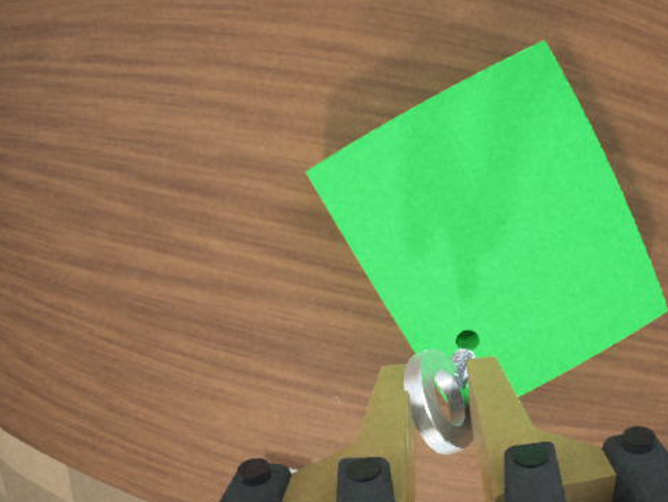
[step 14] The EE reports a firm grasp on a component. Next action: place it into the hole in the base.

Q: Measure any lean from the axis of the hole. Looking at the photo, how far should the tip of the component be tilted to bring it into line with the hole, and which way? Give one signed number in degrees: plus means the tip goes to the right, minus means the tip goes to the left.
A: -17°
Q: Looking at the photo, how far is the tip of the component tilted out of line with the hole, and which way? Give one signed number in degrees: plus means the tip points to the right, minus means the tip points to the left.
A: 17°
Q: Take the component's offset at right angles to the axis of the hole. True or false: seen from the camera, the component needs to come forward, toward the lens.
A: False
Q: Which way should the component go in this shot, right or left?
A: It should go right.
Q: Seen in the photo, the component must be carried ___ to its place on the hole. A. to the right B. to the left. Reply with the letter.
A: A
